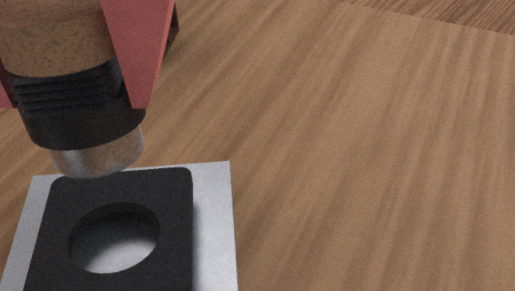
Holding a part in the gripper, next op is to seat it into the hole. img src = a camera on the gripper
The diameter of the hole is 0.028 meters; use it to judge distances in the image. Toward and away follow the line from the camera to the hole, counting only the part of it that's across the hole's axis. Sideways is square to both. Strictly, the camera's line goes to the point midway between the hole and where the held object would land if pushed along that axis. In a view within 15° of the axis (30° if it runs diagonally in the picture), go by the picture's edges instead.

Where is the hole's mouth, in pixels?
x=114, y=235
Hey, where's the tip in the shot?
x=100, y=154
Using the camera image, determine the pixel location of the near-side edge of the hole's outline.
x=125, y=269
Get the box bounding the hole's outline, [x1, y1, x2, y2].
[66, 202, 160, 273]
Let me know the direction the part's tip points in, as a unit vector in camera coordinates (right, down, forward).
[0.05, 0.79, 0.61]
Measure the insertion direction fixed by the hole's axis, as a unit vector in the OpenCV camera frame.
[-0.02, 0.69, 0.72]
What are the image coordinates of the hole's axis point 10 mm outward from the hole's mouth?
x=106, y=214
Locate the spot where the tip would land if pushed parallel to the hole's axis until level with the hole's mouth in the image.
x=121, y=214
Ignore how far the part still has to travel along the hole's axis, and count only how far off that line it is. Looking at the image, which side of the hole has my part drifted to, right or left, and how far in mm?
Right, 4.2 mm
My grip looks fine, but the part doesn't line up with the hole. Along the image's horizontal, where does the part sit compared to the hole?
To the right of it.
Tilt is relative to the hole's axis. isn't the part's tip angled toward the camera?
yes
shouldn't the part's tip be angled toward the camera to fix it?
no
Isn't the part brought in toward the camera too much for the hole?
No
